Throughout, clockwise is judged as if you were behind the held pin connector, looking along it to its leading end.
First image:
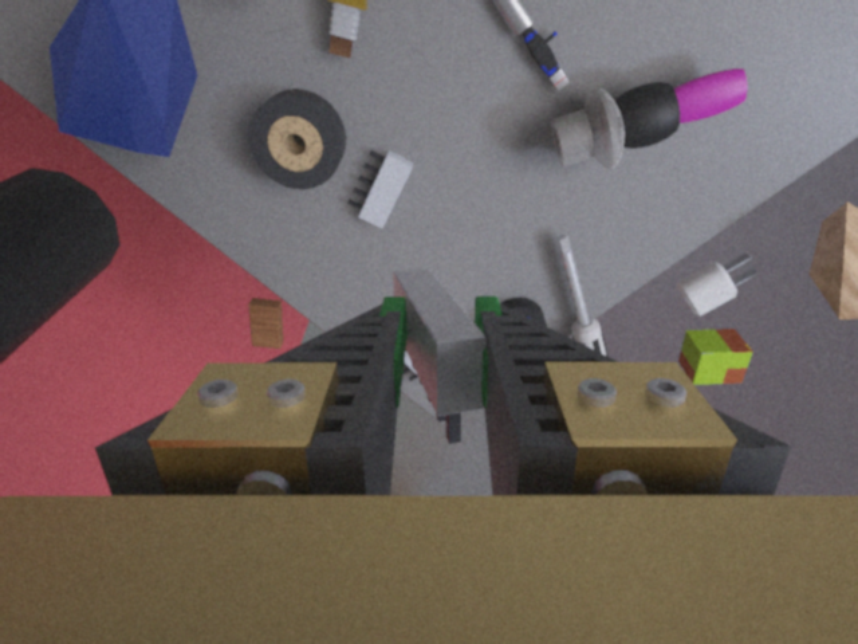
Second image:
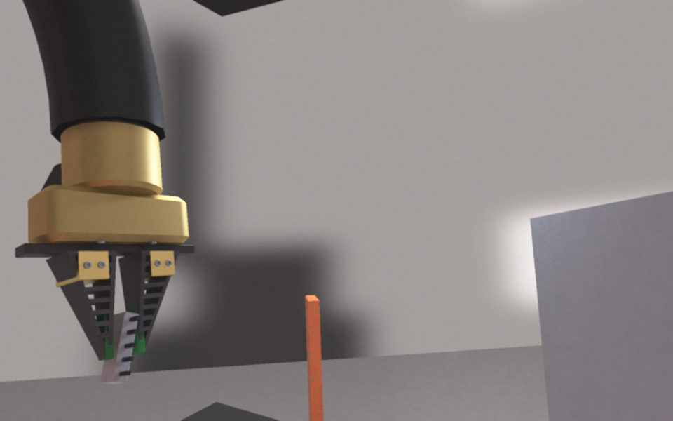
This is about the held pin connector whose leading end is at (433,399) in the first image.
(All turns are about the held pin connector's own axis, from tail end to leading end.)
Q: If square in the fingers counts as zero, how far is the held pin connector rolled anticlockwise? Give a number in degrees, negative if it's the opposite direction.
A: 15.3
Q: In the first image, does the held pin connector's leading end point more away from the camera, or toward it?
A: Away
